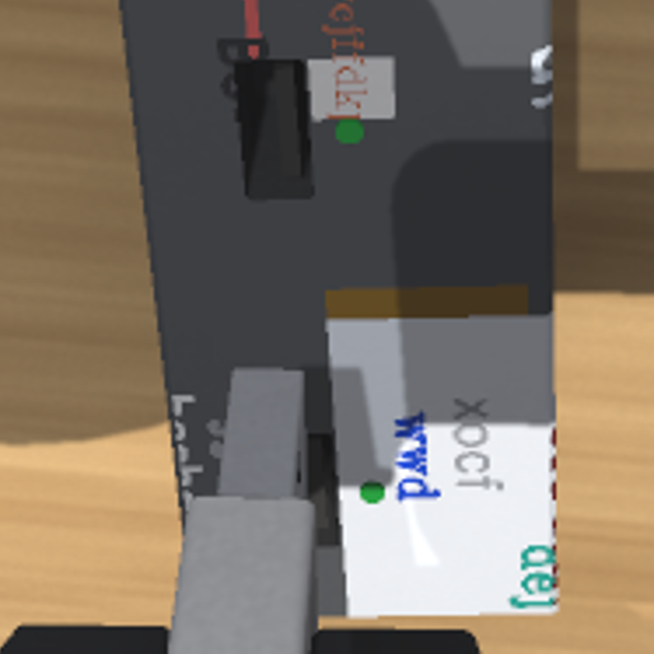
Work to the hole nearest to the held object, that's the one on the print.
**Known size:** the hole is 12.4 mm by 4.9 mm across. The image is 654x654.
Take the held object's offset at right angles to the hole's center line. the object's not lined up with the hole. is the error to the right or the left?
to the right
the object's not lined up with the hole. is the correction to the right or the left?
to the left
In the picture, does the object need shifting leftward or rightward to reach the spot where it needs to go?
It needs shifting leftward.
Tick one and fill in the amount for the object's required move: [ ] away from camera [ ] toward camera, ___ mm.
Toward camera, 6.6 mm
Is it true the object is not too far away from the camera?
No
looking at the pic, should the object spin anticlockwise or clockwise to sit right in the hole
anticlockwise
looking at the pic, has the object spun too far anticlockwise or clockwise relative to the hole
clockwise
